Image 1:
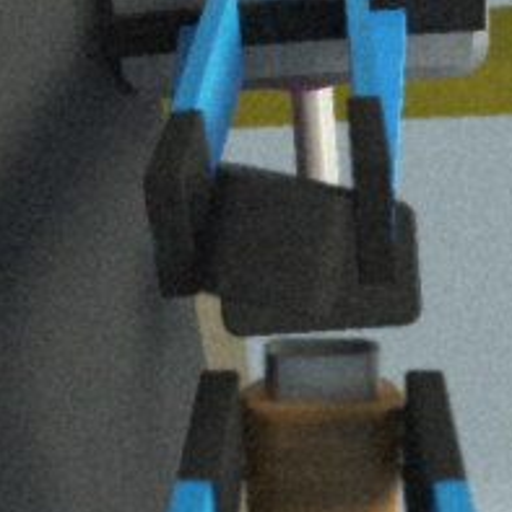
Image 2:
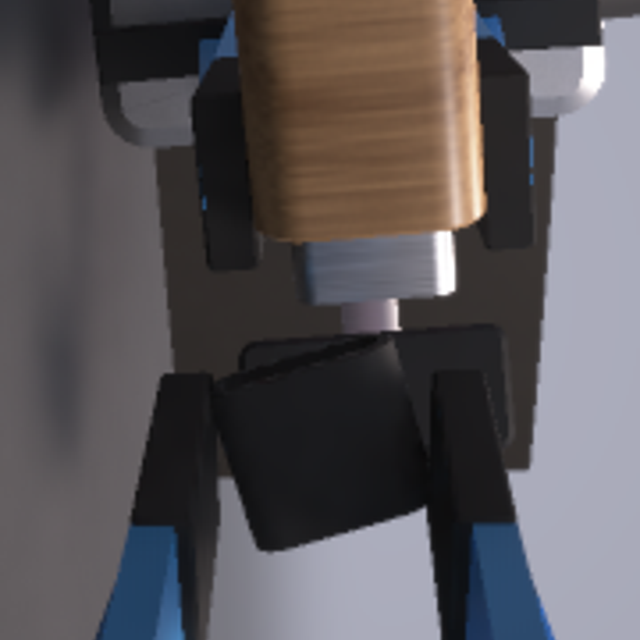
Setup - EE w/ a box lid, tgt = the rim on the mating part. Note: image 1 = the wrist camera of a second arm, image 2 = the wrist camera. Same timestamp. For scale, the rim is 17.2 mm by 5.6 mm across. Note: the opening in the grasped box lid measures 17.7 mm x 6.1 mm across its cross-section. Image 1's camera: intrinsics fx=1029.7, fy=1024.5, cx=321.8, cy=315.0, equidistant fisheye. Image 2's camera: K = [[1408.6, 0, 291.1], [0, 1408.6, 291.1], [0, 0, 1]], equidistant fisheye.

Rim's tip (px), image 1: (322, 347)
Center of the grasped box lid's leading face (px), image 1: (261, 298)
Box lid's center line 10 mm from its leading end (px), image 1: (275, 233)
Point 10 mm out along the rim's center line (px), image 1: (322, 285)
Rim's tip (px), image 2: (375, 291)
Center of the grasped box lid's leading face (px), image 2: (297, 362)
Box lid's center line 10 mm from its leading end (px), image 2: (324, 448)
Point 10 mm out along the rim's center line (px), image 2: (381, 375)
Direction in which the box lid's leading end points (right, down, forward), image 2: [-0.29, -0.94, -0.16]
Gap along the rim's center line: 5.7 mm
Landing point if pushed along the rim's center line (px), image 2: (292, 312)
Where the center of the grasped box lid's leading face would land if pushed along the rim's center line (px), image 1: (263, 332)

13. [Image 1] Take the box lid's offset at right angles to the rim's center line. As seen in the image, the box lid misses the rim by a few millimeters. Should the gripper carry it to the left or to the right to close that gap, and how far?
To the right, 8.7 mm

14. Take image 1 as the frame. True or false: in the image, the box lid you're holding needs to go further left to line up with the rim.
False

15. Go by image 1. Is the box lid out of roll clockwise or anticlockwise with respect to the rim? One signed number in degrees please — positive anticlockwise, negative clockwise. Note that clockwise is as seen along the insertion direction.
-3.1

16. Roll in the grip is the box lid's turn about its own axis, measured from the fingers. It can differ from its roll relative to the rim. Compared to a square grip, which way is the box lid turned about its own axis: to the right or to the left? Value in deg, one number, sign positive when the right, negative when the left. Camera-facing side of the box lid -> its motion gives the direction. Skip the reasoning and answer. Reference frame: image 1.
-1.0

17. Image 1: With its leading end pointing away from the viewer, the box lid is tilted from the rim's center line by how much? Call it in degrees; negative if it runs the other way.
-10.0

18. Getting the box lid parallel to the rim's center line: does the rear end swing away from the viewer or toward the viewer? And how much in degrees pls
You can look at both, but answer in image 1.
Toward, 10.0°

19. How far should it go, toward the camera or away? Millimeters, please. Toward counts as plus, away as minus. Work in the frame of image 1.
+4.7 mm

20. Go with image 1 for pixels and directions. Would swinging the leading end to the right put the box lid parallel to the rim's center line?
Yes
